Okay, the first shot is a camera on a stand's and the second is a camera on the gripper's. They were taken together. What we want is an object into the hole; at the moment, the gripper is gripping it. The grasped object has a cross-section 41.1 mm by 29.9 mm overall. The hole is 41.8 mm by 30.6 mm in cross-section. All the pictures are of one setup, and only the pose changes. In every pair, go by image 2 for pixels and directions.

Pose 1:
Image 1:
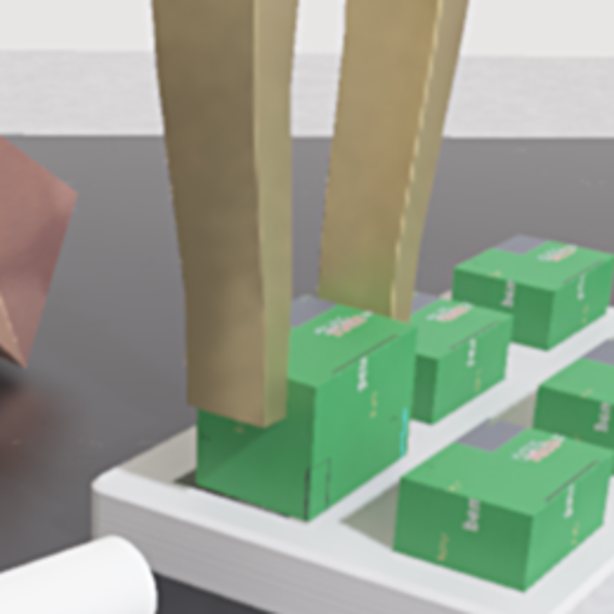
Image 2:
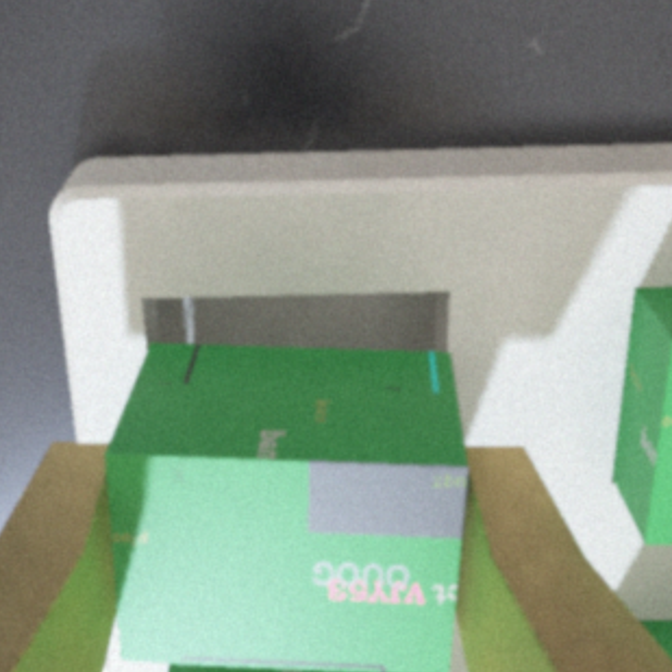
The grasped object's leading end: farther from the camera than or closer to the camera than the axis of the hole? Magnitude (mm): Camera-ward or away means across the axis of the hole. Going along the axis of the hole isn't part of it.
Farther, 6 mm
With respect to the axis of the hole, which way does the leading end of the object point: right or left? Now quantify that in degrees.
Right, 3°
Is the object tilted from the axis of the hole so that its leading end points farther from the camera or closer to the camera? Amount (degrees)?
0°
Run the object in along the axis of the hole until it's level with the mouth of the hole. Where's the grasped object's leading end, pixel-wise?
(298, 436)
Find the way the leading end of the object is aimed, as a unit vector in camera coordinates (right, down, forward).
[0.06, -0.47, 0.88]

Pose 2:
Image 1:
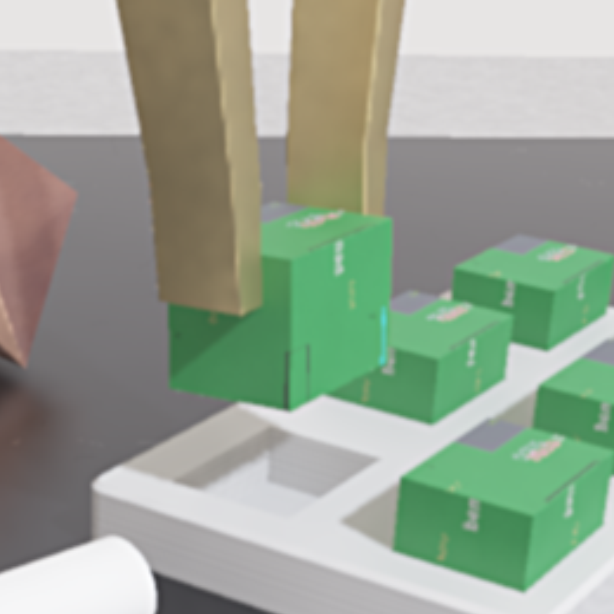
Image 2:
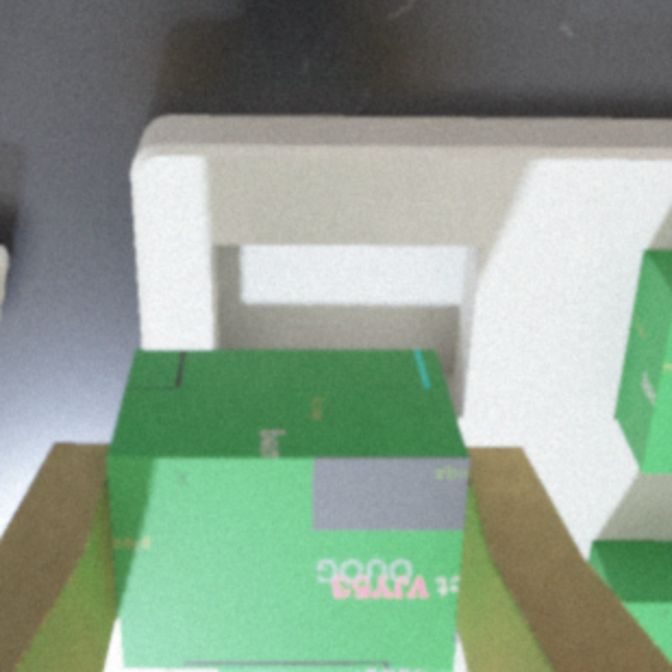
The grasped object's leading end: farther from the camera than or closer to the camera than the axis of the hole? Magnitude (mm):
Farther, 4 mm
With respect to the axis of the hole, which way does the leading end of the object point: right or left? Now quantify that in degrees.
Left, 1°
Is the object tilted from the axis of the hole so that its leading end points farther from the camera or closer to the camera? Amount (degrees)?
Farther, 4°
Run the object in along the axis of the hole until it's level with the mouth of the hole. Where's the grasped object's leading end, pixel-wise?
(286, 358)
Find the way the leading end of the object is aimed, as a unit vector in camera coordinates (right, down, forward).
[-0.01, -0.46, 0.89]

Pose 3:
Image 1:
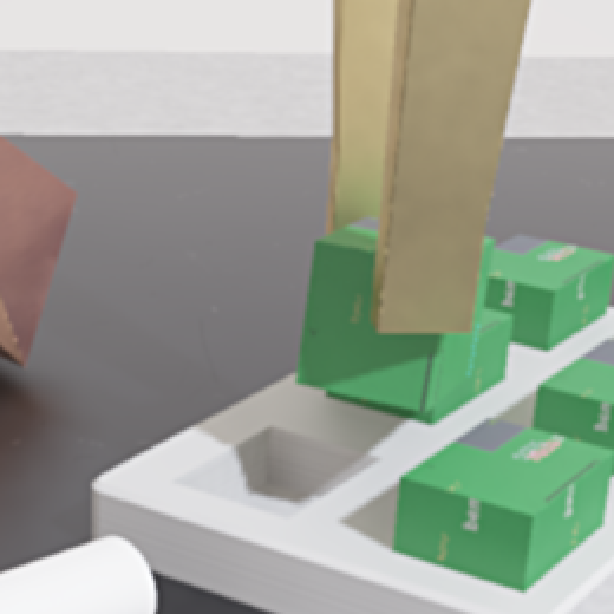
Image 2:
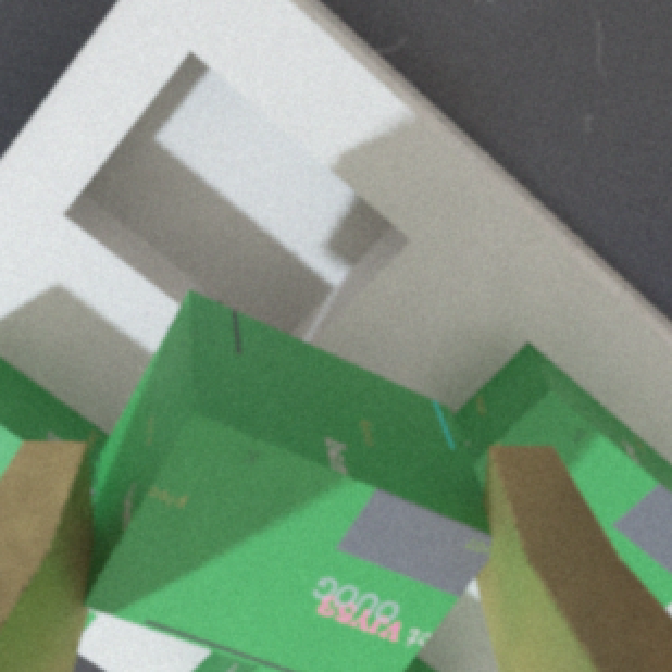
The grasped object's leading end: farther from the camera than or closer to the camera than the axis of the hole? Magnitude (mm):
Farther, 24 mm
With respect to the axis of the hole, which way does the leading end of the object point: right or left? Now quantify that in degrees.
Left, 6°
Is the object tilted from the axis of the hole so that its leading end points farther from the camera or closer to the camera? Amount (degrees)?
Closer, 5°
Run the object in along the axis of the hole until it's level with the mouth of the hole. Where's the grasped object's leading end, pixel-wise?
(274, 377)
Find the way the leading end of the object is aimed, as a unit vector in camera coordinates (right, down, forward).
[-0.09, -0.53, 0.84]

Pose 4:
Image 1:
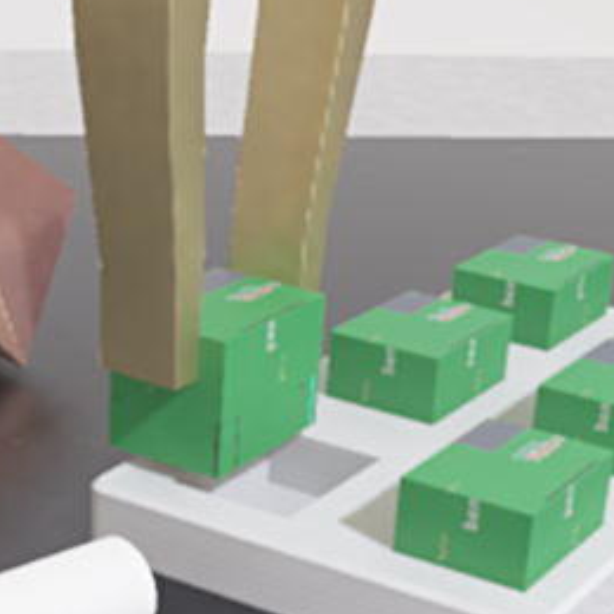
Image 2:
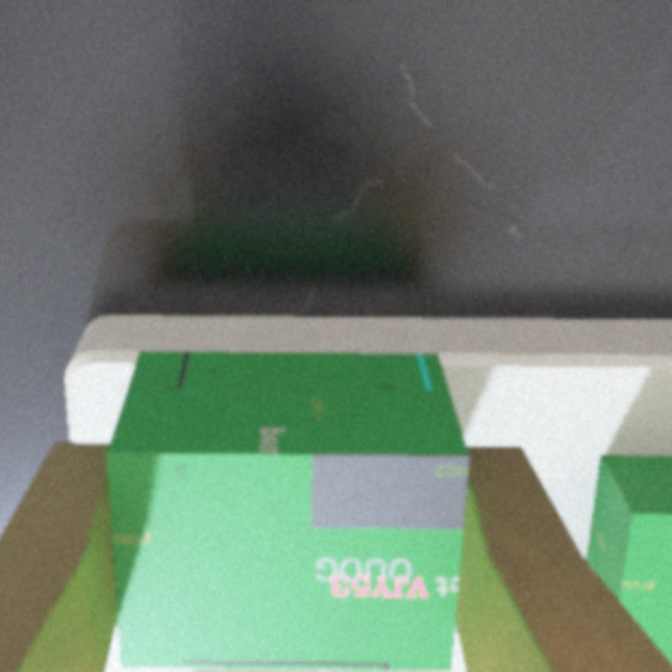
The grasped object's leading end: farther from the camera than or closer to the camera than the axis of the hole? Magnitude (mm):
Closer, 18 mm
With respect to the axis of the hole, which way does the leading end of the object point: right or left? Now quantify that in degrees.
0°
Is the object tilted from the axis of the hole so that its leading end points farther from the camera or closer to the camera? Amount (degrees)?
0°
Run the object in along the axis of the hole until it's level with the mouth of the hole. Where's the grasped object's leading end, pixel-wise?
(288, 437)
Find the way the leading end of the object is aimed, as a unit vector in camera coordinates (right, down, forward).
[0.00, -0.43, 0.90]

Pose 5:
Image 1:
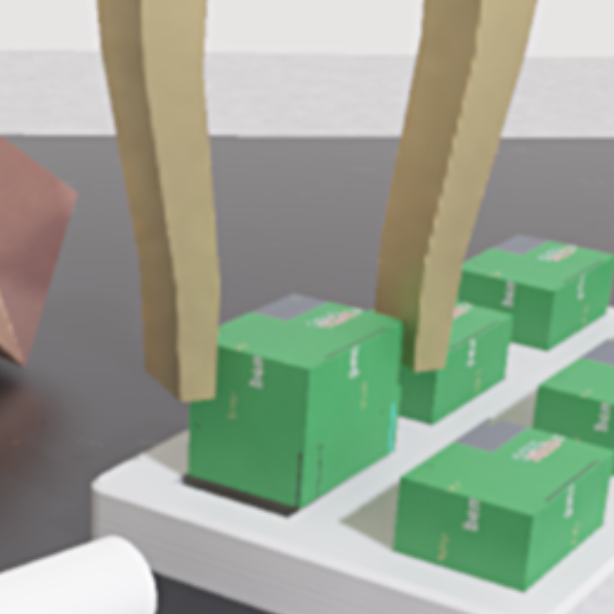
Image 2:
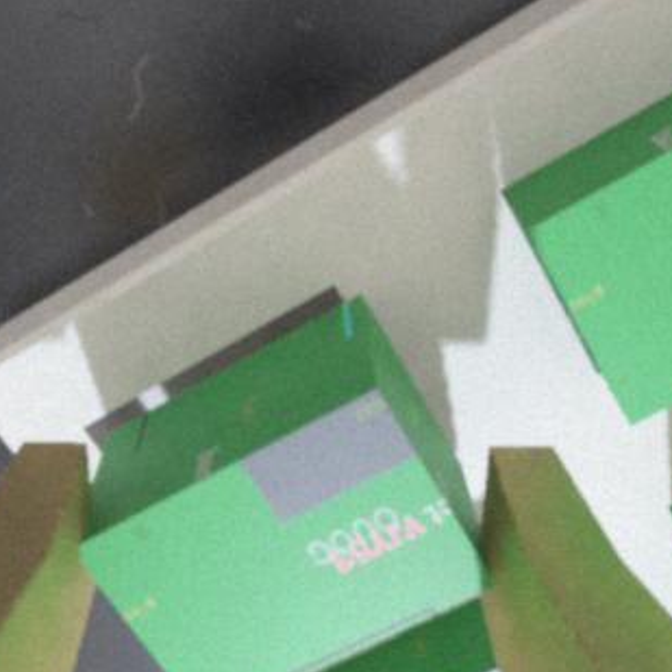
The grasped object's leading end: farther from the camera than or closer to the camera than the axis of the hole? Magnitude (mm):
0 mm
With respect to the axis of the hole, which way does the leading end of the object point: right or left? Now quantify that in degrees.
0°
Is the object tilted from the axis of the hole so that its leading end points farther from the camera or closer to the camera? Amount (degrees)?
Farther, 1°
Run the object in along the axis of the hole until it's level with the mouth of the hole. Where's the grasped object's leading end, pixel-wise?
(286, 444)
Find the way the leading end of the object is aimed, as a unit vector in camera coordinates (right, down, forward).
[0.00, -0.44, 0.90]
